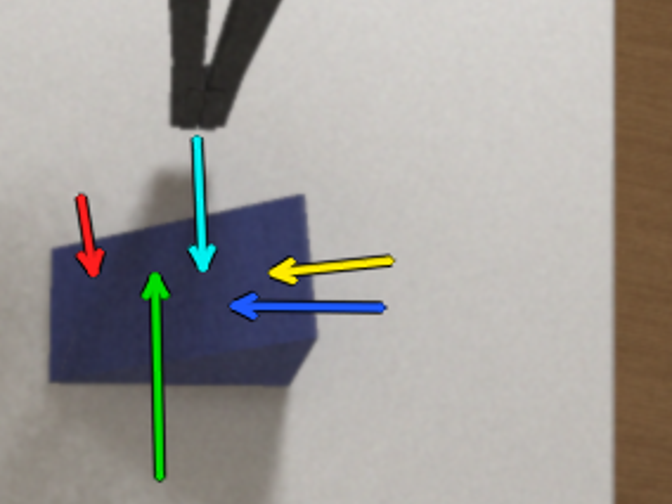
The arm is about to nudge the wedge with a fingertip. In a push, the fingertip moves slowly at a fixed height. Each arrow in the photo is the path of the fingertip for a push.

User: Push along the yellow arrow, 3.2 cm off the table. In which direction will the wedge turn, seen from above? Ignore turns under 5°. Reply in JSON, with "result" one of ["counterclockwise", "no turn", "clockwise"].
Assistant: {"result": "no turn"}
